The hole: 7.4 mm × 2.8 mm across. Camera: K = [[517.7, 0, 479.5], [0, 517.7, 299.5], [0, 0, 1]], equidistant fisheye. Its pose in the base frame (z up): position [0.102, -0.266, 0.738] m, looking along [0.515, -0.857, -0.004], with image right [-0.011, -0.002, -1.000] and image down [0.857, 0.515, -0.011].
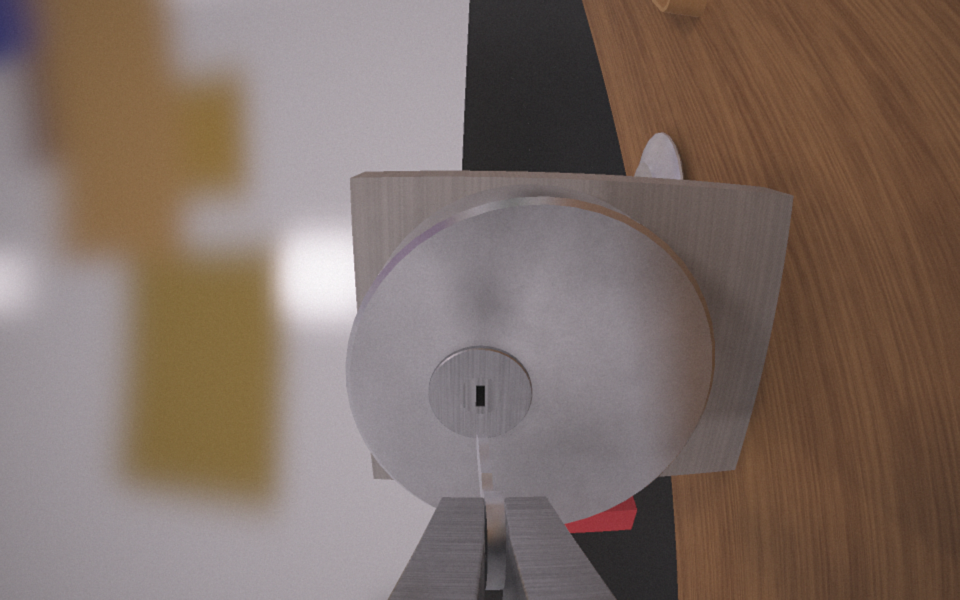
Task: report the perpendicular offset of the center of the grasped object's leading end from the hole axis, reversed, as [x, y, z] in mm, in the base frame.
[3.6, 0.7, 0.2]
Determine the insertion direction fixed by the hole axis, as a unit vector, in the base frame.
[0.20, -0.98, 0.00]
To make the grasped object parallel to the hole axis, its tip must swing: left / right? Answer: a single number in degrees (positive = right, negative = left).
3
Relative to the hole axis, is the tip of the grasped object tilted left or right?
left
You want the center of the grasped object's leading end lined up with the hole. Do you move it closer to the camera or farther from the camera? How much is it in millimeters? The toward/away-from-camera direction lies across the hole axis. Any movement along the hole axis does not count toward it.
3.6 mm farther
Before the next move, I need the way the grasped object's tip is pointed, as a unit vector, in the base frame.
[0.21, -0.98, 0.06]
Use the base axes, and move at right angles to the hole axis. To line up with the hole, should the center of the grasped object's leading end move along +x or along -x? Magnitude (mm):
3.6 mm +x
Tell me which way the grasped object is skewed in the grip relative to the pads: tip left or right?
left
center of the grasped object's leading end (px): (481, 436)
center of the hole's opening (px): (480, 396)
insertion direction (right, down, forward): [0.00, -0.33, 0.94]
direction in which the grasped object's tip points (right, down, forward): [-0.06, -0.33, 0.94]
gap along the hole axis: 27.3 mm
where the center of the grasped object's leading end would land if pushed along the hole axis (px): (481, 385)
